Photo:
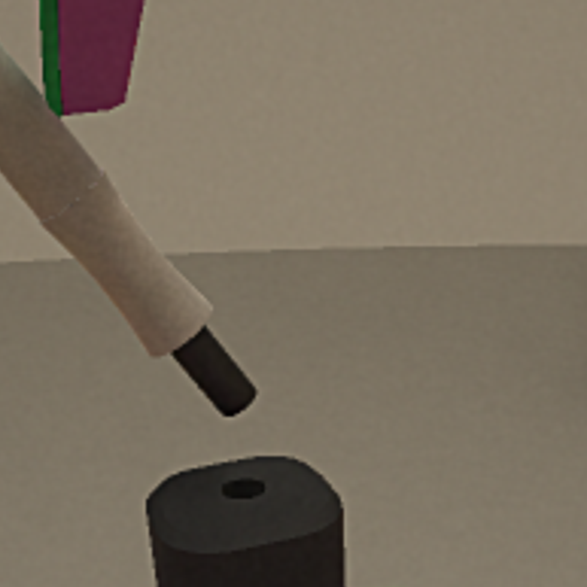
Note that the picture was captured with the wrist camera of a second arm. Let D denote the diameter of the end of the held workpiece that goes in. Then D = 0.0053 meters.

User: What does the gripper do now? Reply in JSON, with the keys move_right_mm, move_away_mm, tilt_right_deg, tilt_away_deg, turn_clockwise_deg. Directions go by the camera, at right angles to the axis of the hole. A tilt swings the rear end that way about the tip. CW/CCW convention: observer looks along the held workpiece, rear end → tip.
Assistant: {"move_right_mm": -0.4, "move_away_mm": -0.5, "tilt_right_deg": 32, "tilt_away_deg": 6, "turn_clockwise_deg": 0}
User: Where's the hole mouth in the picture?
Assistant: (243, 488)
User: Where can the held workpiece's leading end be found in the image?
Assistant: (239, 402)
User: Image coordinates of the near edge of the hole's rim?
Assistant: (244, 498)
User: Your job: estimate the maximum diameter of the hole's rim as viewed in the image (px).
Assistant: 44 px
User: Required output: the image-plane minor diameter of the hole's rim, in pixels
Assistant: 20 px
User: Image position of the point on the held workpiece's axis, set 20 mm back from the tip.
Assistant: (137, 278)
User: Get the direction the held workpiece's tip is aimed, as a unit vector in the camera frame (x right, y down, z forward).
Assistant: [0.54, 0.70, 0.46]
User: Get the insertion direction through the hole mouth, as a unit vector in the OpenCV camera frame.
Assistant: [0.04, 0.92, 0.39]
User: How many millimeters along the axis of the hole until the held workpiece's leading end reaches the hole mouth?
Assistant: 11.4 mm
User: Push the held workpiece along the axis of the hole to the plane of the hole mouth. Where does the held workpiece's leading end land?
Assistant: (246, 486)
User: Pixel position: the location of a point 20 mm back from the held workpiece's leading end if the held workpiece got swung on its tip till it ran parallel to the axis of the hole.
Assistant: (227, 241)
